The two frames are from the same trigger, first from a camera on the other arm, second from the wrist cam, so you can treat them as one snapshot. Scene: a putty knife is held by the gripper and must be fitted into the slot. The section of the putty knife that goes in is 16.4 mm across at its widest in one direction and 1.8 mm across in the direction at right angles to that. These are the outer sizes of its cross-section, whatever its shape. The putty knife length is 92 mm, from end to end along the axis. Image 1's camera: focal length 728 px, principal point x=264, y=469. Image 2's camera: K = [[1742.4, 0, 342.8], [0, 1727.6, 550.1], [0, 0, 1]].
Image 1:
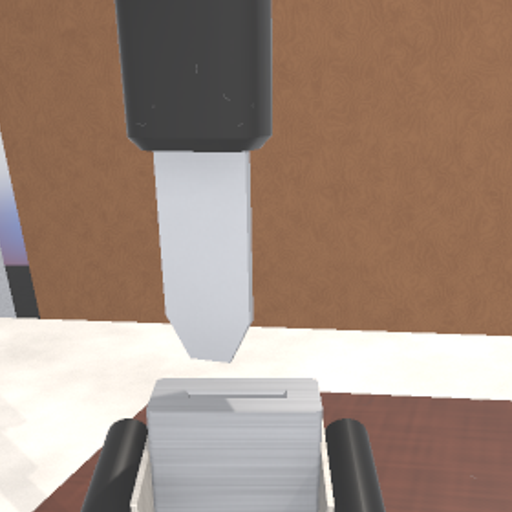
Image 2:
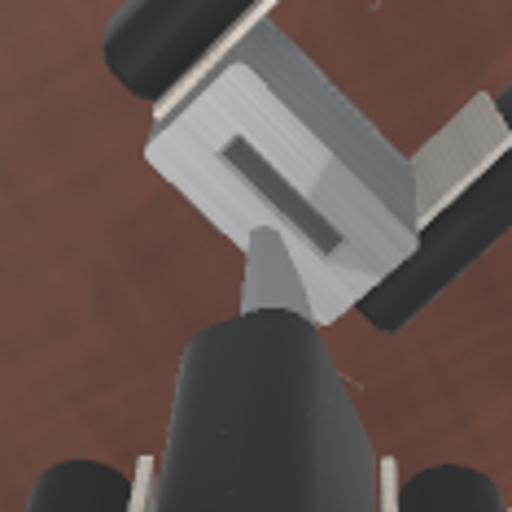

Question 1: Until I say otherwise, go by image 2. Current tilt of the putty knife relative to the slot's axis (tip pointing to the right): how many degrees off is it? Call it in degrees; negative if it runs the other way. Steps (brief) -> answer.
Tip at x=288, y=261
50 mm back along its center line: x=274, y=479
If it were straight, that would be at x=267, y=475
The difference has a component of 6.7 px to the right
At about 10.85 px/mm, that's 6.7 / 10.85 = 0.6 mm
Its back end leans asin(0.6 / 50) = 1° that way, so its tip points to the left
So: -1

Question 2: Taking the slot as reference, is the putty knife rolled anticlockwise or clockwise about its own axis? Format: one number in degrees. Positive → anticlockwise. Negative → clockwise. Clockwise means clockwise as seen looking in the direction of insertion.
-21

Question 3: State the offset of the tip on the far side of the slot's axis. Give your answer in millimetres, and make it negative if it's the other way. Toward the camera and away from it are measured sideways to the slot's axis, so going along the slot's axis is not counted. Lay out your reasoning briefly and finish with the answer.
Image 2: tip at x=288, y=261, slot at x=283, y=199
Image 1: tip at x=210, y=359, slot at x=235, y=394
Let g be the gap along the axis, d the offset away from image 2's camera, and s the offset to the right in image 2
s ≈ 1.4 mm
In image 2 it looks 7.0 mm out along the axis: 0.36 g + 0.93 d - 0.01 s = 7.0
In image 1 it looks 6.3 mm out along the axis: 0.93 g + 0.29 d - 0.22 s = 6.3
Solving: g = 5.4 mm, d = 5.4 mm
So: 5.4

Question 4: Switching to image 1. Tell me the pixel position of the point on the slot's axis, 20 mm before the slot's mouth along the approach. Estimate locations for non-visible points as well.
x=233, y=283

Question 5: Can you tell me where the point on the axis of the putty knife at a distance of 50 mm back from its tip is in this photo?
x=195, y=43

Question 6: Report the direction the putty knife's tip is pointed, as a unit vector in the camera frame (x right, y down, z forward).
[0.01, 0.88, 0.47]

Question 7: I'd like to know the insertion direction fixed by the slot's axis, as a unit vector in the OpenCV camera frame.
[0.00, 0.89, 0.46]

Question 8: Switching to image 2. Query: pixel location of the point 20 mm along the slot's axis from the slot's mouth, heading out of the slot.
x=275, y=267

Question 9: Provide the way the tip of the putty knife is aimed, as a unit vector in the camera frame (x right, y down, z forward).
[0.00, -0.55, 0.84]

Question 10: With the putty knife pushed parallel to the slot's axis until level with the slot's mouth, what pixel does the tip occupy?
x=290, y=244

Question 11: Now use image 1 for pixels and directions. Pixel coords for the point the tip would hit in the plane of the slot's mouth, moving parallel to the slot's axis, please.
x=211, y=387
